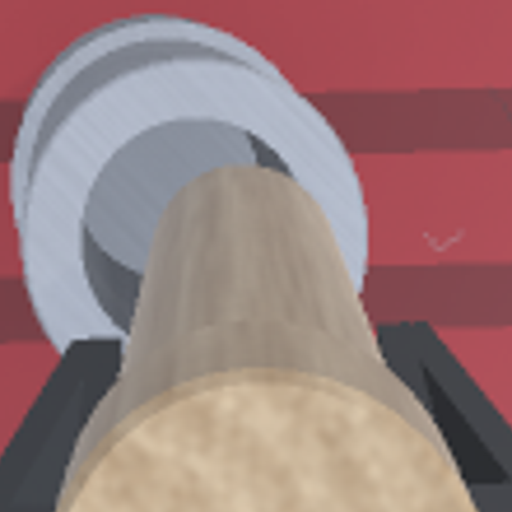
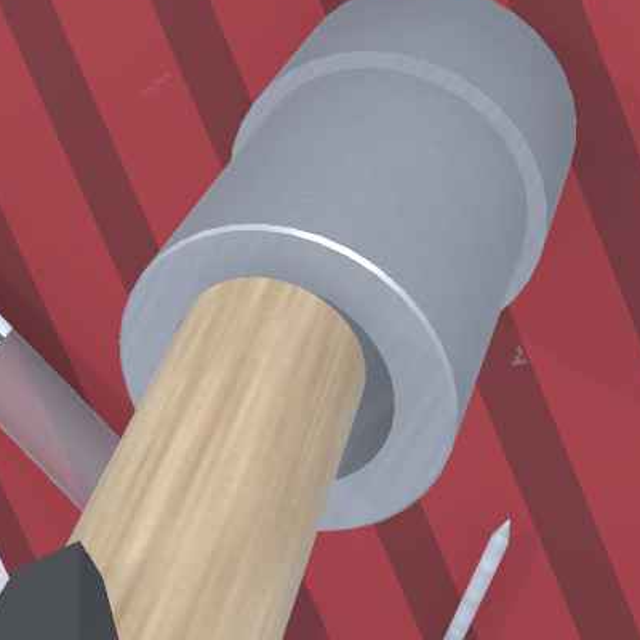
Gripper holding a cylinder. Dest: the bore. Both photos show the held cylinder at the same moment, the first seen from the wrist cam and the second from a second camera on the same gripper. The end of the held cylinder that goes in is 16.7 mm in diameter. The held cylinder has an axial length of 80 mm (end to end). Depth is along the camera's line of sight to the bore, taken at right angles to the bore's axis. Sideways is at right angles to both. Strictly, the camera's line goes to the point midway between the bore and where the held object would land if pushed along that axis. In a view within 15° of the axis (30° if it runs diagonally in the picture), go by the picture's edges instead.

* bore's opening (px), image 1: [195, 236]
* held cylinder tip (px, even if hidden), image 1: [243, 257]
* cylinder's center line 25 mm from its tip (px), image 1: [247, 319]
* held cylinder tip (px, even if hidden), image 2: [276, 344]
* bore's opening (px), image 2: [279, 383]
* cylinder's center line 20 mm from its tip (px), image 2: [214, 491]
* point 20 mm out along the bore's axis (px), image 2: [207, 513]
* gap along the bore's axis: 1 mm
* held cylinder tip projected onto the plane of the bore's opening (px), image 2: [279, 339]
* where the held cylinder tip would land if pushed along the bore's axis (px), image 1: [242, 255]

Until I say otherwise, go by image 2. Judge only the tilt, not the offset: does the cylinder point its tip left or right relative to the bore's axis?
left

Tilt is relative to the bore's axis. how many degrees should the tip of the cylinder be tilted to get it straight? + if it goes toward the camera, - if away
-4°

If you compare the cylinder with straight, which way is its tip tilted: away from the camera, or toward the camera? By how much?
Toward the camera, 4 degrees

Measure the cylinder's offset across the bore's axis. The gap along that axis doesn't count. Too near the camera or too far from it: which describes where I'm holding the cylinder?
Too near the camera.

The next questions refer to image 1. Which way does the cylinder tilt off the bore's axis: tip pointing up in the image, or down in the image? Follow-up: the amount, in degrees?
1° up
